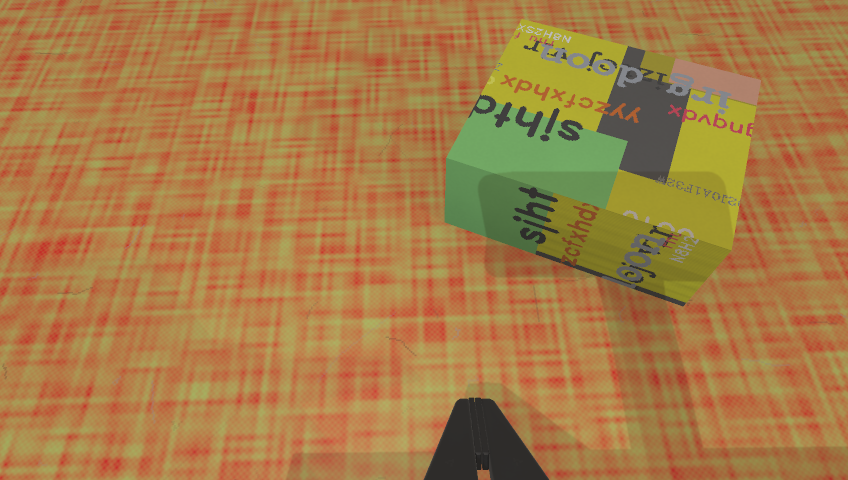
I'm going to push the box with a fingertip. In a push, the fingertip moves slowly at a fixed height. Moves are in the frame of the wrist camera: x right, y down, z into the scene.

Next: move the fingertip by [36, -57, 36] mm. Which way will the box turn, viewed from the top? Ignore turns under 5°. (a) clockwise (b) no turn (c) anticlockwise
b
